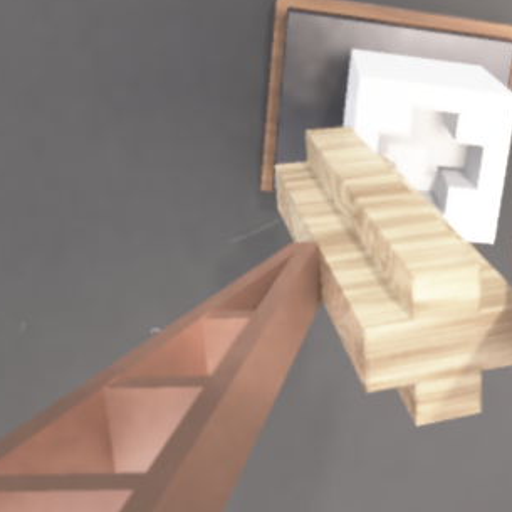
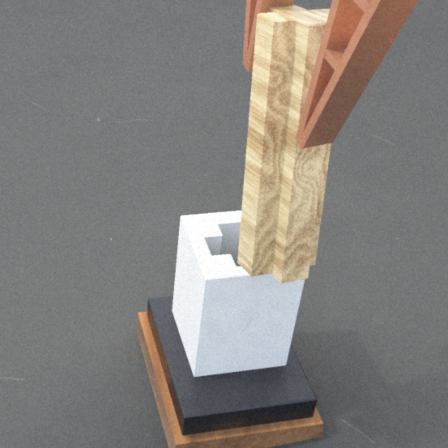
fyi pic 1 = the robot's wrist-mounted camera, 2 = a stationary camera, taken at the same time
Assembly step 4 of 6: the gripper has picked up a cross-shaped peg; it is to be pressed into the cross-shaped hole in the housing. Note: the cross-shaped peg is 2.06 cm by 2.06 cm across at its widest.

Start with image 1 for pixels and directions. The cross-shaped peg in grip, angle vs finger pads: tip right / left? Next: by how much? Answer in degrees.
21° left
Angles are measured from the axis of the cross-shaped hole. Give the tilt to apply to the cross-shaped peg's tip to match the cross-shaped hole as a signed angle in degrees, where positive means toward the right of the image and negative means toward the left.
+10°
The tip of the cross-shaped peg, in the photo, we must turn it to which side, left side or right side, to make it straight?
right
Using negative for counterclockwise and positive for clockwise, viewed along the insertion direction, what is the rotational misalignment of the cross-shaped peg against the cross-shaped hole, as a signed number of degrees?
-9°
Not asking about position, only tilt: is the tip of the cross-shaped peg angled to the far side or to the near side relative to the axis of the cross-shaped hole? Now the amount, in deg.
4° to the near side
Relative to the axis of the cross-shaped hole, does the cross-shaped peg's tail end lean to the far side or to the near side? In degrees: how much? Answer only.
4° to the far side
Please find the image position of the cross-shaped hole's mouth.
(429, 164)
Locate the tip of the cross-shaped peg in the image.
(330, 180)
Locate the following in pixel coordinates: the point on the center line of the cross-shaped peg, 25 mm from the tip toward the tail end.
(361, 223)
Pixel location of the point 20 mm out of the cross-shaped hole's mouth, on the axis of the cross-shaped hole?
(443, 191)
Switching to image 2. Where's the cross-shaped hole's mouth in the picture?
(241, 240)
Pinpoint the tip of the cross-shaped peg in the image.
(276, 264)
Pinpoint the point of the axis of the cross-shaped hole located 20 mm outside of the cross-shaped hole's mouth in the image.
(249, 187)
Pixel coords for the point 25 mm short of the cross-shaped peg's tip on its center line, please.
(284, 184)
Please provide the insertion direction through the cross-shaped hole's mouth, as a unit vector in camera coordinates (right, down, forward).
[-0.05, 0.78, 0.62]
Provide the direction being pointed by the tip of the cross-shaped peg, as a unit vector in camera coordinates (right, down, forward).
[-0.02, 0.88, 0.47]
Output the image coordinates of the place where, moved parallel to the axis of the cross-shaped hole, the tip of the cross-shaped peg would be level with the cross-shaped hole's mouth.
(273, 280)
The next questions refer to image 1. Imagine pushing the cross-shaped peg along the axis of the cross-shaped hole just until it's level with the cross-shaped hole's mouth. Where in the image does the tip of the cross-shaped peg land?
(330, 172)
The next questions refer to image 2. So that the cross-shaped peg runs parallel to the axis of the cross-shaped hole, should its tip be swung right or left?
left
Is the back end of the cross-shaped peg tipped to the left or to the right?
left
